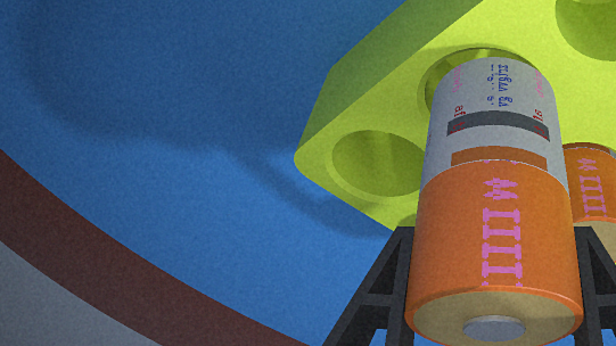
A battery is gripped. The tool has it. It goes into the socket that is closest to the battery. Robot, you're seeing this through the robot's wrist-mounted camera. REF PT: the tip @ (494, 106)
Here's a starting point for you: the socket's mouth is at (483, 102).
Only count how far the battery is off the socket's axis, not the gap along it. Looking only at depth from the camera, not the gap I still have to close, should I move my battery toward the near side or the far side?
Toward the far side.
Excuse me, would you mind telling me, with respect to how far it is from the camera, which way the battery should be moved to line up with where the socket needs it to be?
Farther from the camera
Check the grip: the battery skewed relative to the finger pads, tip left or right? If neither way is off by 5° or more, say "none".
none
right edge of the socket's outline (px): (542, 103)
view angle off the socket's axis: 41.0°
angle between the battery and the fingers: 2.3°
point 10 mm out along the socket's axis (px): (482, 127)
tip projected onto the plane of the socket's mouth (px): (494, 91)
